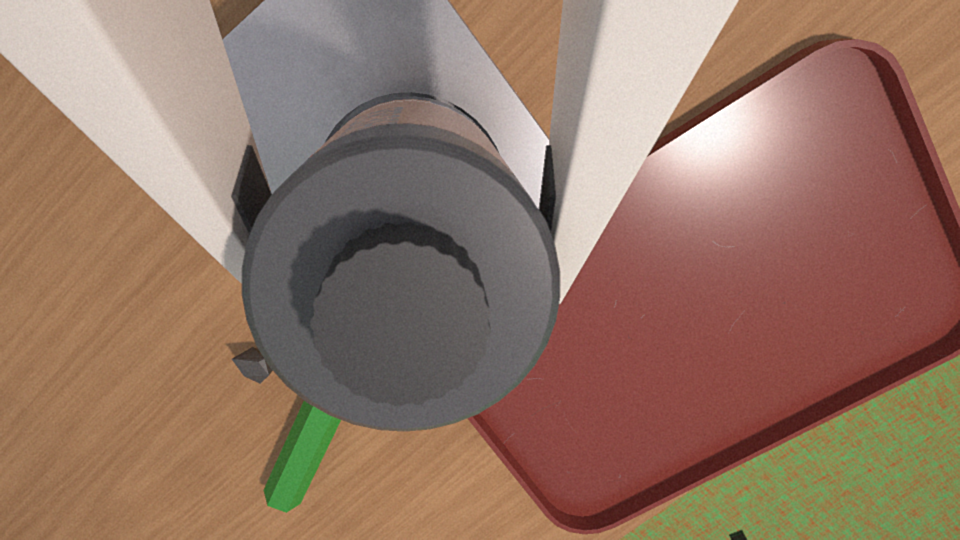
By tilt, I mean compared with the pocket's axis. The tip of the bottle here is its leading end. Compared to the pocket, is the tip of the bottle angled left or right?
Left.
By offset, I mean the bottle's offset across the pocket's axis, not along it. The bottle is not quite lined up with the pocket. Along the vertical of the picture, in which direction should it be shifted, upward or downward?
Downward
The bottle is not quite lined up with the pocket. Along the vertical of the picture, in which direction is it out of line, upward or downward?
Upward
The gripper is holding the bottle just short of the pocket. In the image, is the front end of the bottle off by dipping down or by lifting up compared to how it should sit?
down
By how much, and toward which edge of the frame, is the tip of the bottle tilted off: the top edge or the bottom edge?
2.0° toward the bottom edge
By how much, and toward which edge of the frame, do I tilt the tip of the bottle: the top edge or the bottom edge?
2.0° toward the top edge
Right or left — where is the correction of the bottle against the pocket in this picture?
Left
